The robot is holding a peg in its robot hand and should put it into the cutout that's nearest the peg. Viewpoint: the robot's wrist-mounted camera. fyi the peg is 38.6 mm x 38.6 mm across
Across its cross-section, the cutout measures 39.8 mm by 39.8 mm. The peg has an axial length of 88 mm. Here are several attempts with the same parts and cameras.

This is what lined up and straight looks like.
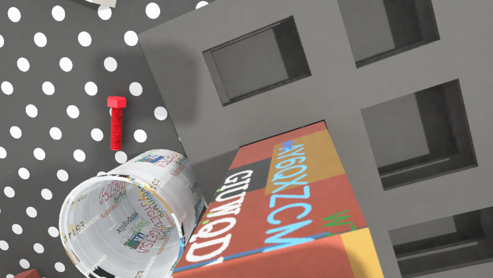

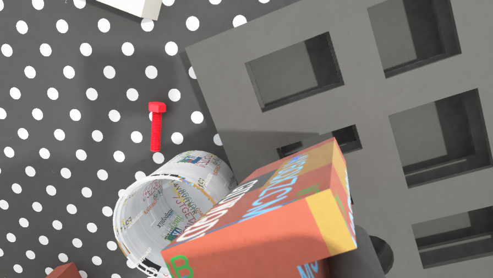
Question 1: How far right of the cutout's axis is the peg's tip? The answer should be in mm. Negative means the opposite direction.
-8.5

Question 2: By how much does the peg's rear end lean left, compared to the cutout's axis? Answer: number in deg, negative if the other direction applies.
6

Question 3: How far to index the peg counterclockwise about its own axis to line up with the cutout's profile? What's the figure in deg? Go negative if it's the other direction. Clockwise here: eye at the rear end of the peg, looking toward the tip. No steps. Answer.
-7

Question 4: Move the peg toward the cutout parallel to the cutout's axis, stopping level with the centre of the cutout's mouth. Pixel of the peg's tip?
(309, 177)

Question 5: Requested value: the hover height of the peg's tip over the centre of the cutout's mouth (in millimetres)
17.8 mm

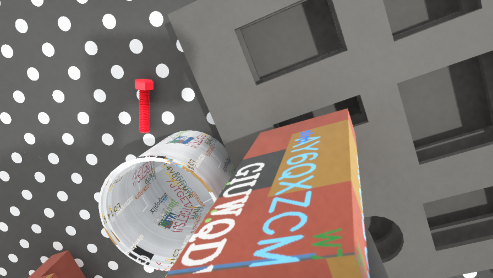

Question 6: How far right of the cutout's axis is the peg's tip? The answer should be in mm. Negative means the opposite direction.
-6.7

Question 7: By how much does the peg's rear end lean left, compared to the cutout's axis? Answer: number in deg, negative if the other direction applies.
8

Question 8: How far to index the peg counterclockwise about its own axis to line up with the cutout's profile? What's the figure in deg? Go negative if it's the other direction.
1

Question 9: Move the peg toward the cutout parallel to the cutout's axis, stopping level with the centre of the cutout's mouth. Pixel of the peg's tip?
(314, 155)

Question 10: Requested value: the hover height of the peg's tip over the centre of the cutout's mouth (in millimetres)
6.8 mm

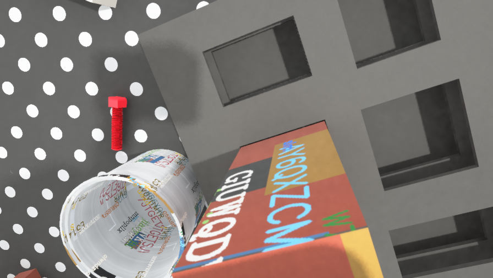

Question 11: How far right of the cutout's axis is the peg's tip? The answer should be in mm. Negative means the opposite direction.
0.1

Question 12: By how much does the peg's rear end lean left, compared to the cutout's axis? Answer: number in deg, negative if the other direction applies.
0

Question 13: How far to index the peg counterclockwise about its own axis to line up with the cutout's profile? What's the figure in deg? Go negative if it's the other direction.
0

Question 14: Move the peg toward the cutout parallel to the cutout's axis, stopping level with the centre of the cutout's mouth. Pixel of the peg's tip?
(295, 173)

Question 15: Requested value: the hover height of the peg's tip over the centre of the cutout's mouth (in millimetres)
0.2 mm

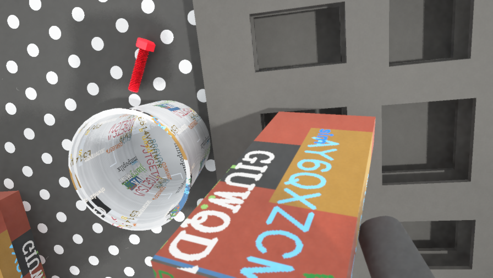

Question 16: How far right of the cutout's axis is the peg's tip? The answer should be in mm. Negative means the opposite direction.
8.0

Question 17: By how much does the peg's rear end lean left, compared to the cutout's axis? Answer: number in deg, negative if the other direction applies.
17

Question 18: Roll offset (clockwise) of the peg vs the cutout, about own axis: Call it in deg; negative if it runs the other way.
3

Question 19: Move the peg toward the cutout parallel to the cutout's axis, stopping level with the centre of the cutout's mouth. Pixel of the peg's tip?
(321, 146)

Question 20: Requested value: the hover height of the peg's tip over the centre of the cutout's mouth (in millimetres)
14.7 mm

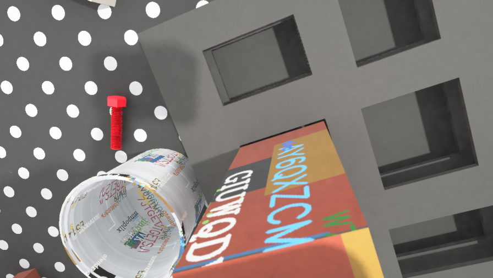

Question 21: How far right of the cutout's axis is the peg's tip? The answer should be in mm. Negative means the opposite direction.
-0.2

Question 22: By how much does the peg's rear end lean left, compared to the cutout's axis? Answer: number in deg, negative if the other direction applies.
0

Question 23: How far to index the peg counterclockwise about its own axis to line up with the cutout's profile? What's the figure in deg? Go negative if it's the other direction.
0

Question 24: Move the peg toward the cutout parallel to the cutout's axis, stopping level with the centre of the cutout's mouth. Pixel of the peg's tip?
(294, 173)

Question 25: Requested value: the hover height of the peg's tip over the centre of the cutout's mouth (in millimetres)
0.2 mm

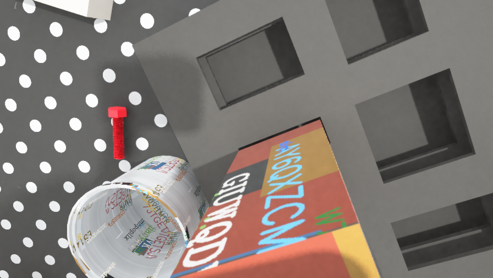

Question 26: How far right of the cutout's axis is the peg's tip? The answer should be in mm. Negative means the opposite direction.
0.0

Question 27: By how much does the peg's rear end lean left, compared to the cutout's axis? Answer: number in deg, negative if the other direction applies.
0

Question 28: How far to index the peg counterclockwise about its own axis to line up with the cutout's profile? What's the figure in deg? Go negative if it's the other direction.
0

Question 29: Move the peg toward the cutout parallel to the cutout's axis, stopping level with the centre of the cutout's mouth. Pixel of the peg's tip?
(294, 172)

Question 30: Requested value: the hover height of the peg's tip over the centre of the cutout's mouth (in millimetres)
2.3 mm
